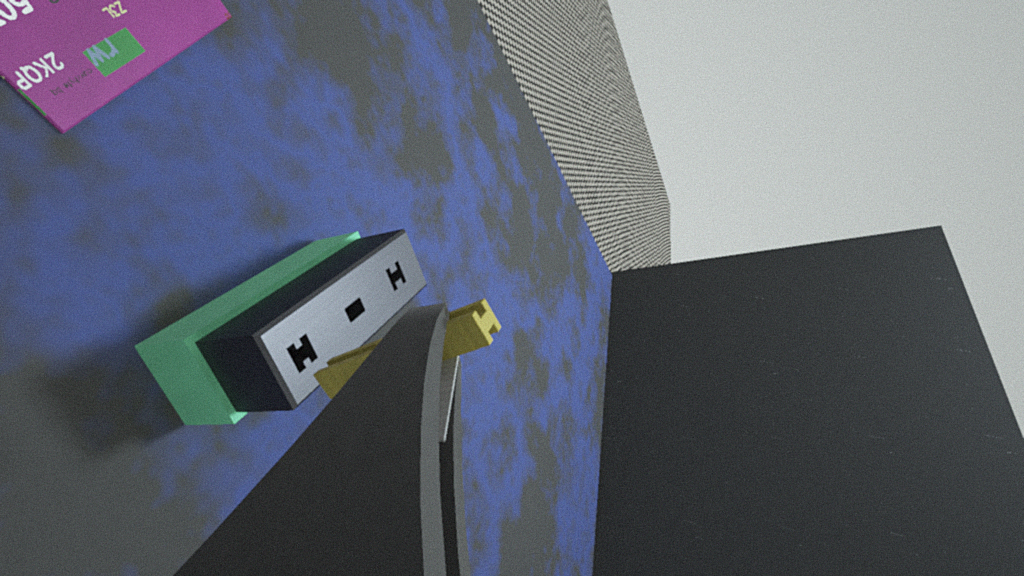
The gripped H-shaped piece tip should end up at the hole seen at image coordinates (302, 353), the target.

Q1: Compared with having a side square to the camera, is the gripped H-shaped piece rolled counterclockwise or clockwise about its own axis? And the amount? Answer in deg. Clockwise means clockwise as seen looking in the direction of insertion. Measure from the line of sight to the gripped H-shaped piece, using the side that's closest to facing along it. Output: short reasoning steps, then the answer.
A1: Across its tip, its midline runs from [321, 366] to [338, 390]
Square to the camera, that would run from [325, 364] to [335, 392]
So it's rolled about 20° counterclockwise
So: 20 degrees counterclockwise

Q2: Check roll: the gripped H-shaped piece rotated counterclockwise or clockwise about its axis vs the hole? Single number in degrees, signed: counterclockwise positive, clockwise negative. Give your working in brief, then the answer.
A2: Across its tip, its midline runs from [321, 366] to [338, 390]
Matched to the hole, that would run from [321, 366] to [338, 390]
So it's rolled about 0°
So: 0

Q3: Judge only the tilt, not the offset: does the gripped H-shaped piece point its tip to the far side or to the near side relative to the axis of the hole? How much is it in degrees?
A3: 4 degrees to the far side

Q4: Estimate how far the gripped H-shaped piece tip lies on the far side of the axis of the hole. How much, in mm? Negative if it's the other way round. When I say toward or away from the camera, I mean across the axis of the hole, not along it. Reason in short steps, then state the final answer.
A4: Tip at [330, 378], hole at [302, 353]
Gap along the axis ≈ 27.3 mm
Pushed straight in, it lands at [267, 382]
Its miss has a component of 36.6 px to the near side
Scale that way ≈ 2.43 px/mm
Offset = 36.6 / 2.43 = 15.1 mm
So: -15.1

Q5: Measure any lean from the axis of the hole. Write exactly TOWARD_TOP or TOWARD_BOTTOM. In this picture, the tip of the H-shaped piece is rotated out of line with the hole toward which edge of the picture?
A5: TOWARD_BOTTOM

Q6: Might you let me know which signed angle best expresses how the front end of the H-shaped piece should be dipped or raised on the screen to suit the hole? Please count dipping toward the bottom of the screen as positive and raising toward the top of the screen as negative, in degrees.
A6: -11°

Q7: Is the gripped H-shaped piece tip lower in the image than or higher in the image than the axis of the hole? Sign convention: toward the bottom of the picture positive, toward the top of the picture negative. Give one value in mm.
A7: +8.9

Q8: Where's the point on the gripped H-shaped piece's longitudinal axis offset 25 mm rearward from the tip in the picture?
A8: [389, 356]

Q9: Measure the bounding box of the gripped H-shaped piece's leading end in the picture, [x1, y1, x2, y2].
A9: [314, 359, 345, 398]

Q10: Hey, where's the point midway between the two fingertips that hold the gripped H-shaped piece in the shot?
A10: [437, 334]

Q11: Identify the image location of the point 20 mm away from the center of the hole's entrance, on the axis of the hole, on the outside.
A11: [345, 348]

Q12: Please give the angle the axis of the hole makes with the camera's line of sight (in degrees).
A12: 43

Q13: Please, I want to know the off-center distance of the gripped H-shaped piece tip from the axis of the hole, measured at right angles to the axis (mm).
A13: 17.5
